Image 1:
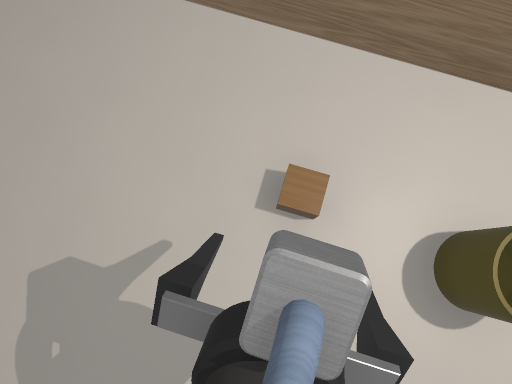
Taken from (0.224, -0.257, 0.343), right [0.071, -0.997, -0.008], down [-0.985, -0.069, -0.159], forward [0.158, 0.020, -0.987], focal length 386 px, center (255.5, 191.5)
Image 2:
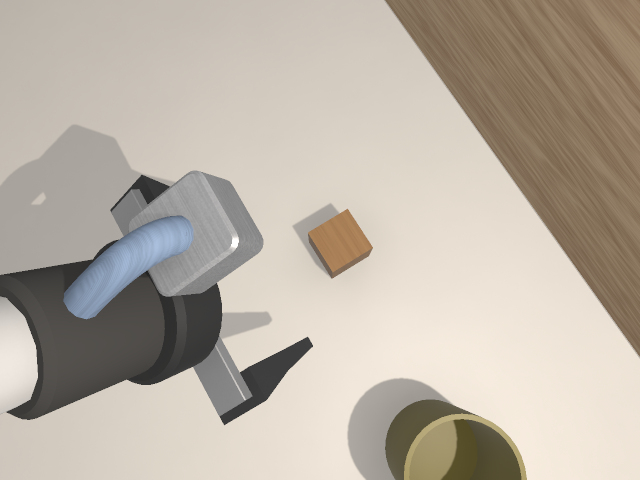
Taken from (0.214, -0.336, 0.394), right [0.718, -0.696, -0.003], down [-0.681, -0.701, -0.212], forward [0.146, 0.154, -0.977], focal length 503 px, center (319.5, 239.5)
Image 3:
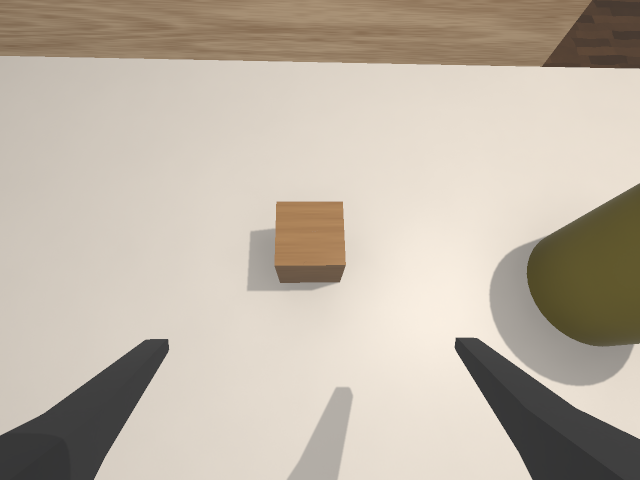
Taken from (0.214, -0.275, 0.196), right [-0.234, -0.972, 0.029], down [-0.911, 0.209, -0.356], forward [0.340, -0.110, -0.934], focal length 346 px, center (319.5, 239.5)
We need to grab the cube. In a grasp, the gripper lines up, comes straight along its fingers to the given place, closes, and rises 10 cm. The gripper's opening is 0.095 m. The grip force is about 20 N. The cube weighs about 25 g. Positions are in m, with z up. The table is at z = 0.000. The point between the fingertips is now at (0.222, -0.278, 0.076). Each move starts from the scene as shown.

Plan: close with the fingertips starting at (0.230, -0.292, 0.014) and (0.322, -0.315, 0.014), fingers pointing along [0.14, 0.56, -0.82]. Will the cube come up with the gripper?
Yes.

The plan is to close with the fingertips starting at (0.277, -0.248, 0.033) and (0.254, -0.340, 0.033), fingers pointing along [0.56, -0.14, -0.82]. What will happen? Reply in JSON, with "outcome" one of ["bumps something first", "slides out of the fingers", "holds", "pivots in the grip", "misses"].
{"outcome": "holds"}
